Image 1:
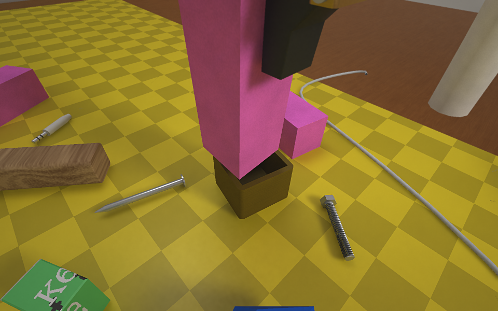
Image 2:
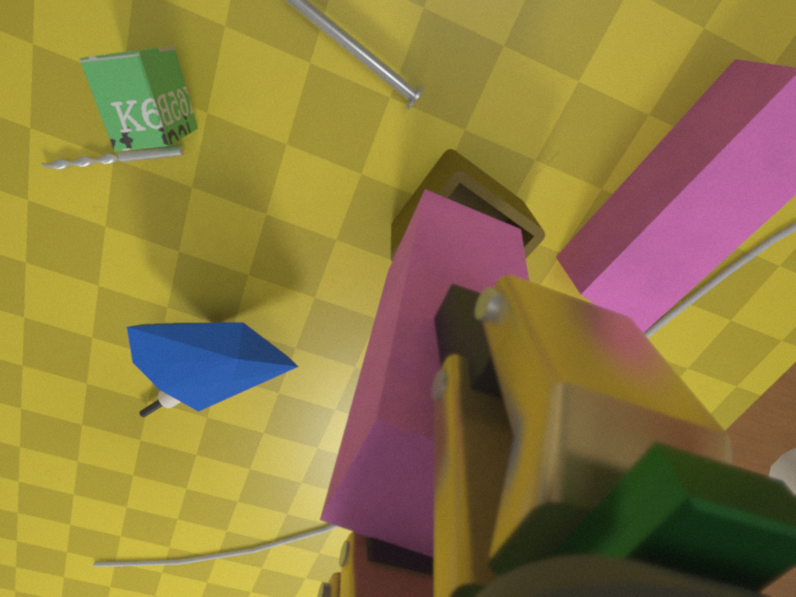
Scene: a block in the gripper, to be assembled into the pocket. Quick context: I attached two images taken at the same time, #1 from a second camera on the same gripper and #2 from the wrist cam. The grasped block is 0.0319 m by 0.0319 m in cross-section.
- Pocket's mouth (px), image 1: [252, 158]
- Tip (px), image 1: [240, 148]
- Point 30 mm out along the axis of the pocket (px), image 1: [253, 120]
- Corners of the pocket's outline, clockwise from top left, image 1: [217, 152], [259, 137], [287, 165], [242, 185]
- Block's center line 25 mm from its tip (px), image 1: [241, 117]
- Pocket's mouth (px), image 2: [466, 247]
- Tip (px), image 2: [451, 251]
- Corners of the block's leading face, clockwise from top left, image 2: [424, 189], [520, 229], [474, 305], [387, 270]
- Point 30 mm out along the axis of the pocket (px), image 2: [480, 289]
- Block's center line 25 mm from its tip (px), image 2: [447, 294]
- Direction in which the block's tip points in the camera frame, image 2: [0.14, -0.57, 0.81]
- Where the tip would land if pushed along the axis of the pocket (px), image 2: [447, 235]
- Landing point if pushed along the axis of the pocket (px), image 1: [240, 163]

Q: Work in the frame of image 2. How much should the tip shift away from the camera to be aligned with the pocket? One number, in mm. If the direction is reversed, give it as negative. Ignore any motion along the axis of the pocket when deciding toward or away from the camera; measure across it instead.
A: 6.5

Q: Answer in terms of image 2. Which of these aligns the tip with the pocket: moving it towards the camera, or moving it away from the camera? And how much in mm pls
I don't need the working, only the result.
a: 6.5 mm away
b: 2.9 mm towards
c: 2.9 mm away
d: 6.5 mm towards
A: a

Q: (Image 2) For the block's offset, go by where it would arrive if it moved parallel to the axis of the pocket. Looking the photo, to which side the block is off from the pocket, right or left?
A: Left

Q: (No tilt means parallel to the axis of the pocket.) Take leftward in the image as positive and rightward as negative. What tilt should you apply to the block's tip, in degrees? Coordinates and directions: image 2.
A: 9°

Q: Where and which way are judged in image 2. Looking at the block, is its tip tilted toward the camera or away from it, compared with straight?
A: toward

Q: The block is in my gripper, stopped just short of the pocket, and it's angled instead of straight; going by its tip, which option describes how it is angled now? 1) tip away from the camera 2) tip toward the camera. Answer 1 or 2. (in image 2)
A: 2

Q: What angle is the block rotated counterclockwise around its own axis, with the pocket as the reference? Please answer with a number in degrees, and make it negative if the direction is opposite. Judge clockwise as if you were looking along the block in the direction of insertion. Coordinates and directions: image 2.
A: 14

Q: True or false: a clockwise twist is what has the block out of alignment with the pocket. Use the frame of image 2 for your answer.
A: False
